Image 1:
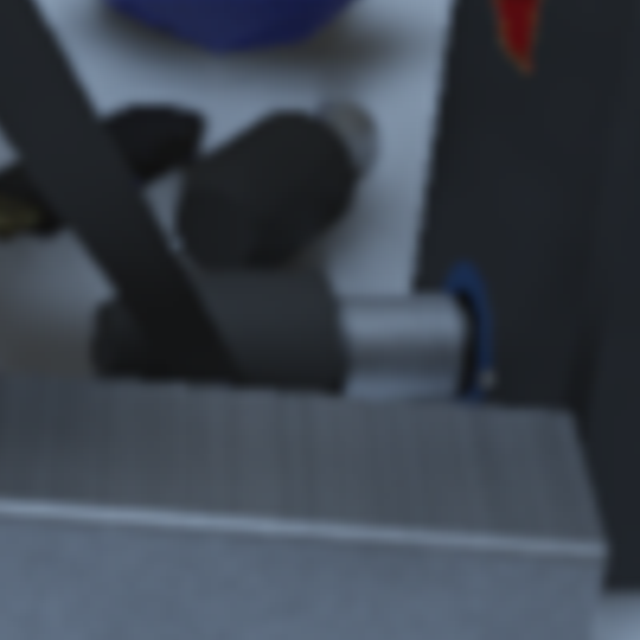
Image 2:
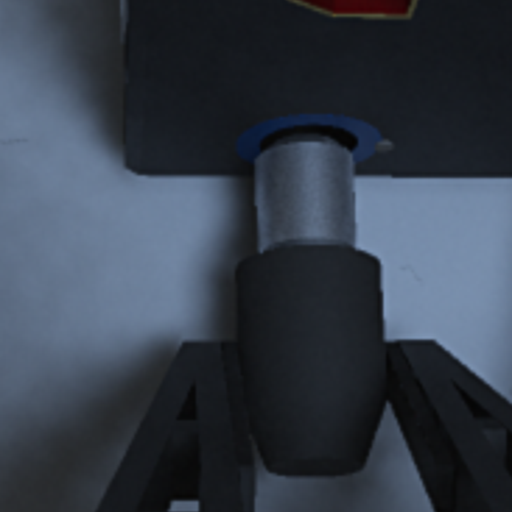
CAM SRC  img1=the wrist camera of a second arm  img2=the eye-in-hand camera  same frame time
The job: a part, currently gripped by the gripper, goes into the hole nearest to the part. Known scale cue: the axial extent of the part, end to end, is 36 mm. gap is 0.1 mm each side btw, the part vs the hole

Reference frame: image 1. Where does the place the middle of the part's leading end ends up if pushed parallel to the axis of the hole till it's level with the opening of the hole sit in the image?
(460, 347)

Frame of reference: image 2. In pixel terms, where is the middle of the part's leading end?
(303, 147)

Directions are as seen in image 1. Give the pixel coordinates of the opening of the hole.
(463, 342)

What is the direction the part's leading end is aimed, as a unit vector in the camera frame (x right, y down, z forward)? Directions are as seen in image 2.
[0.00, -0.95, 0.31]

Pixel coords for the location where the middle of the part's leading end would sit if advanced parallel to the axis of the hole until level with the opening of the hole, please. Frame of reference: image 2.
(303, 146)

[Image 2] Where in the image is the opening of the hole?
(308, 143)

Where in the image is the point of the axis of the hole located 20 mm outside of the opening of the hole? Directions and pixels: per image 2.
(315, 318)

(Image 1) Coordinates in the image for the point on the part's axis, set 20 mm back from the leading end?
(259, 351)

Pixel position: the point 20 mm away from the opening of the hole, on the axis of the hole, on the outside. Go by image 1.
(263, 346)

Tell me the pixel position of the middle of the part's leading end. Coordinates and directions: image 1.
(459, 347)

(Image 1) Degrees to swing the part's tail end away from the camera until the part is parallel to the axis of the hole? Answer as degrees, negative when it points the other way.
0
